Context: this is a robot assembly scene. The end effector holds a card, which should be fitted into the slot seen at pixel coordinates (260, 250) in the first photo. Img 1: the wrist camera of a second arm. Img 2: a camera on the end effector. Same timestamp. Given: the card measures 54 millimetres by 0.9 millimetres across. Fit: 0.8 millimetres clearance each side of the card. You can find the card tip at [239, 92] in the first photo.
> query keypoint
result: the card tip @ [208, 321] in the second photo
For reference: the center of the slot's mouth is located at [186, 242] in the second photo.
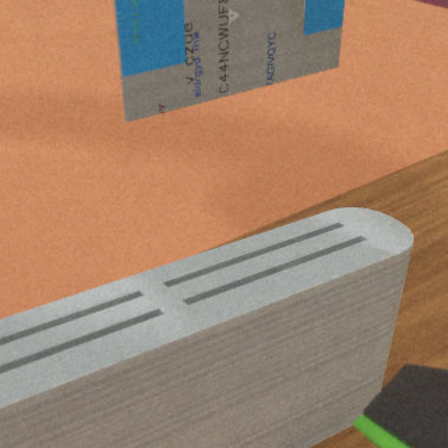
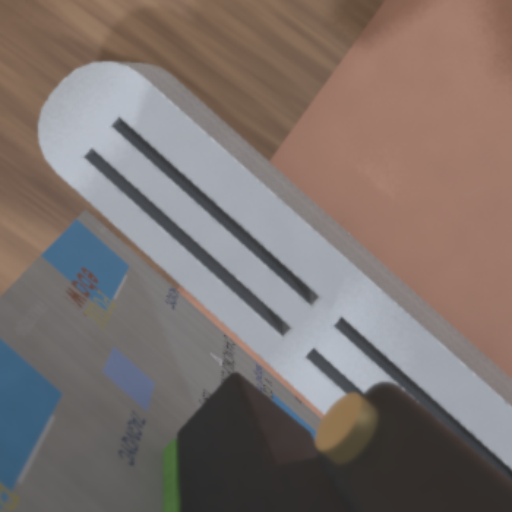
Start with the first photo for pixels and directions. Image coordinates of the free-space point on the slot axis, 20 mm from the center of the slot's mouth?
[264, 176]

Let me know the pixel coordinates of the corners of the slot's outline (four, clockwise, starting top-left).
[162, 280], [339, 220], [345, 224], [168, 285]

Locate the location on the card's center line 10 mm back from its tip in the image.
[240, 42]

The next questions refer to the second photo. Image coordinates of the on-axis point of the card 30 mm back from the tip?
[199, 388]

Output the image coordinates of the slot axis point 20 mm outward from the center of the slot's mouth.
[177, 262]

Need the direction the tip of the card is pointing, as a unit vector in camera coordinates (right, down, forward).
[0.03, -0.04, 1.00]

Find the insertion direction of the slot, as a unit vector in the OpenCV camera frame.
[0.05, -0.02, 1.00]

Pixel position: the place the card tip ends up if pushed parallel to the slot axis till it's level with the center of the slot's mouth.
[221, 268]

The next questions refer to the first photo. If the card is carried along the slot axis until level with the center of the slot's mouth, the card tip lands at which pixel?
[233, 262]

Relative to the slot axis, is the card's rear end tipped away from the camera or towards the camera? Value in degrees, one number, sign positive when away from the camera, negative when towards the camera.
-1.3

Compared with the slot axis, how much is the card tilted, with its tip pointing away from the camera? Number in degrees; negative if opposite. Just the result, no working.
1.3

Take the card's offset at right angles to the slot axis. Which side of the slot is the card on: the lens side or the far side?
the lens side

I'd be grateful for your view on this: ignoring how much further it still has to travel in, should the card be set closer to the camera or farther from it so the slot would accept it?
farther

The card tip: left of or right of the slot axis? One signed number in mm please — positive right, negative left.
-6.5

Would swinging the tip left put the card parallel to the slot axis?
yes
